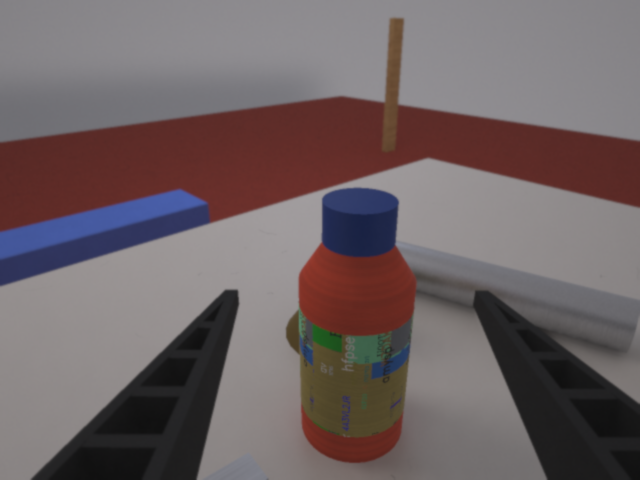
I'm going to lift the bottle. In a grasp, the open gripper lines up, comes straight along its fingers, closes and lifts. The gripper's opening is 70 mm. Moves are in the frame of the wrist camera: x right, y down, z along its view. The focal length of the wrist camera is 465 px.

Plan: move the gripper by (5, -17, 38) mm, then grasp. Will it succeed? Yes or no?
Yes

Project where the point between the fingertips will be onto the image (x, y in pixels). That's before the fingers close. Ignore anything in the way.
(360, 240)

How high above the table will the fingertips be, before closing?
92 mm

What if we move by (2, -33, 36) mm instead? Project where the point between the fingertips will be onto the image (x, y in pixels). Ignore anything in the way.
(354, 197)

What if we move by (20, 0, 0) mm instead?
(424, 297)

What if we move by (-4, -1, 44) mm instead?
(337, 280)

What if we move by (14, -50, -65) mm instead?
(473, 29)
